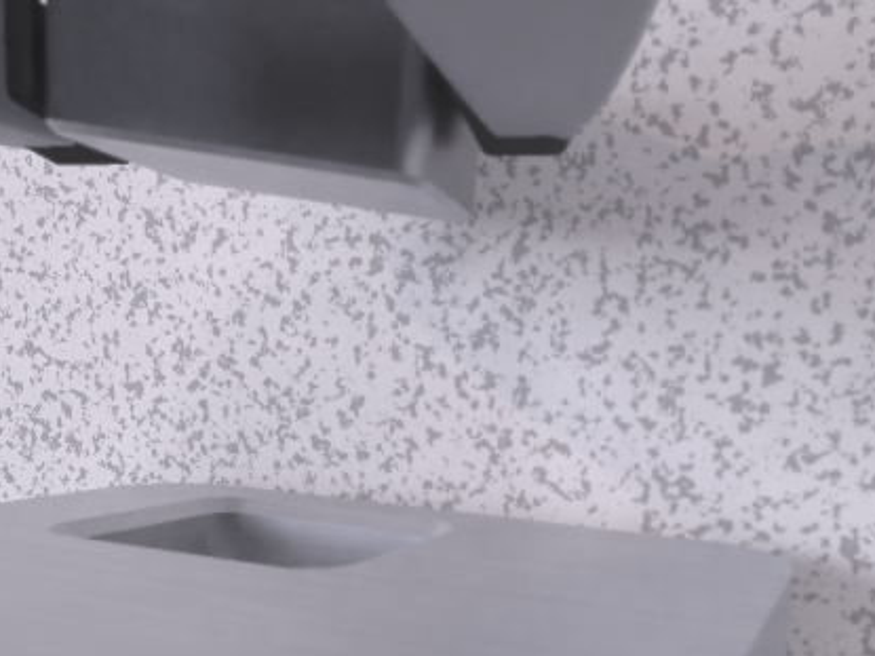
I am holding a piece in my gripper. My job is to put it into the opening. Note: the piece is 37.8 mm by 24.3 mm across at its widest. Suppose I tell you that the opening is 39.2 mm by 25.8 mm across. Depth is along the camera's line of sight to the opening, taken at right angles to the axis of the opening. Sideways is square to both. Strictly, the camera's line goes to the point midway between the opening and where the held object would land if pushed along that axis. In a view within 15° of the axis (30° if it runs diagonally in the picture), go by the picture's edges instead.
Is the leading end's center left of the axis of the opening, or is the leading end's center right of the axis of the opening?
right
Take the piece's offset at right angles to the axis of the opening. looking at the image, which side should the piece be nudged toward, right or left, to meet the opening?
left
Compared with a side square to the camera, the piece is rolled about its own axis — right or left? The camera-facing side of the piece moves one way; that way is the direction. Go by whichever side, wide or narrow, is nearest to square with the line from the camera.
left
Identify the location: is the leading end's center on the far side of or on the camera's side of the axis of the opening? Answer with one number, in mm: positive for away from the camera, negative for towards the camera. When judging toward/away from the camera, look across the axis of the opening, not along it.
-10.6
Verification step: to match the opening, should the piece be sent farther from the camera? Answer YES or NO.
YES
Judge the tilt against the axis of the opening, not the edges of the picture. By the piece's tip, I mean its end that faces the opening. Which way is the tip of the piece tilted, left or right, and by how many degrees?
Left, 5 degrees
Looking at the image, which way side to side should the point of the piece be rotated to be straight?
Right
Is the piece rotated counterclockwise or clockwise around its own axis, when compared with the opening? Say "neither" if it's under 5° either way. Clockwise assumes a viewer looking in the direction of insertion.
counterclockwise
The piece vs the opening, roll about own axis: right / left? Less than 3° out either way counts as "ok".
right
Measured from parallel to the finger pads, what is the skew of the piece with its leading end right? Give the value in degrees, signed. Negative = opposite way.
-9
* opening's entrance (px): [264, 526]
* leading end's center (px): [284, 183]
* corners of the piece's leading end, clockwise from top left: [43, 129], [414, 185], [469, 224], [181, 181]
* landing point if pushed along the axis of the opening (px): [294, 543]
